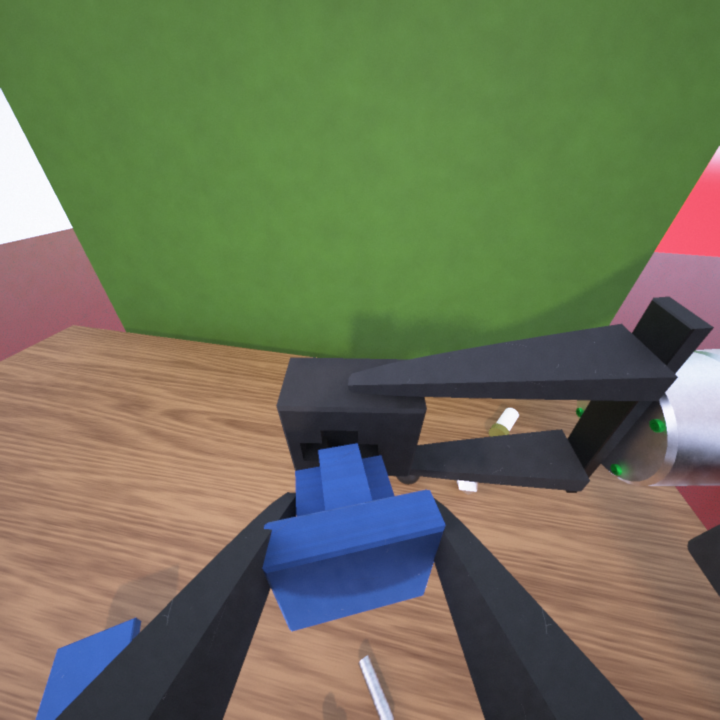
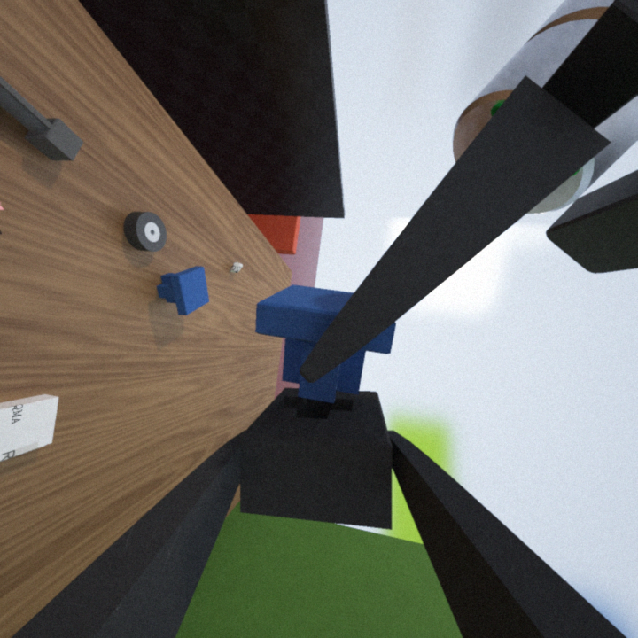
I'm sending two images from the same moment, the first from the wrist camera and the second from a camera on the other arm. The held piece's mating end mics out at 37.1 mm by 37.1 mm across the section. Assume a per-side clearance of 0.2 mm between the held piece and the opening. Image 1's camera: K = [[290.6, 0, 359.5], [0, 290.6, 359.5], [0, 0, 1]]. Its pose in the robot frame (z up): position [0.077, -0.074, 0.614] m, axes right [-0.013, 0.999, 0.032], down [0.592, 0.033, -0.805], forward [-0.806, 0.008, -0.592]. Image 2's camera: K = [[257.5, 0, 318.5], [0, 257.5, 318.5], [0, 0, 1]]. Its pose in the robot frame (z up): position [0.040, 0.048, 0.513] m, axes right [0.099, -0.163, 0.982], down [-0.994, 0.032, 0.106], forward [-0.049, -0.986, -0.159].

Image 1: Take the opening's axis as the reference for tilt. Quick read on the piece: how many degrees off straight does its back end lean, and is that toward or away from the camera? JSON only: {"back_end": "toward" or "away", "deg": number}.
{"back_end": "toward", "deg": 9}
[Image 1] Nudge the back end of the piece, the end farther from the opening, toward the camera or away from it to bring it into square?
Away from it
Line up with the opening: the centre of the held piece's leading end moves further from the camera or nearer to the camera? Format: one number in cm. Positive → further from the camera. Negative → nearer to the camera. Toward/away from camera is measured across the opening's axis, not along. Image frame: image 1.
0.35
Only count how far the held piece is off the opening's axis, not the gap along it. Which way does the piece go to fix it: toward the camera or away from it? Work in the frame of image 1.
Away from the camera, 3.5 mm.
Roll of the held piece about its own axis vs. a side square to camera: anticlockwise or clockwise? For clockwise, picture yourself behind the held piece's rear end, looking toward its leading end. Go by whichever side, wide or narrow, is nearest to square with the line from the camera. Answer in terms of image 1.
Clockwise
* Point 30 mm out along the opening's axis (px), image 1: (335, 520)
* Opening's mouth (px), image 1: (340, 452)
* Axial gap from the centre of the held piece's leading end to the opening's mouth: 1.24 cm
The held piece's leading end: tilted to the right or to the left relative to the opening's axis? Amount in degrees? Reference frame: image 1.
12 deg left
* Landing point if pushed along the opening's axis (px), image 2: (322, 403)
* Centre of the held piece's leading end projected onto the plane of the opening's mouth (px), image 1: (341, 449)
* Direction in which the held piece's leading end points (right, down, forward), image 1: [-0.21, -0.55, 0.81]
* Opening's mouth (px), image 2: (315, 403)
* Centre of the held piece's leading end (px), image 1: (340, 474)
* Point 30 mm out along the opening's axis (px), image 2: (315, 344)
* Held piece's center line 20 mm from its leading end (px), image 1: (348, 519)
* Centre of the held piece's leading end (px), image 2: (322, 379)
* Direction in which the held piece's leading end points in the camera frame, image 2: [-0.11, 0.96, 0.27]
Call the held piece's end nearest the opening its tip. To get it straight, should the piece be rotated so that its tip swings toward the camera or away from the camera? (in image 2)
Toward the camera
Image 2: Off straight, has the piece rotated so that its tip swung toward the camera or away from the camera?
Away from the camera
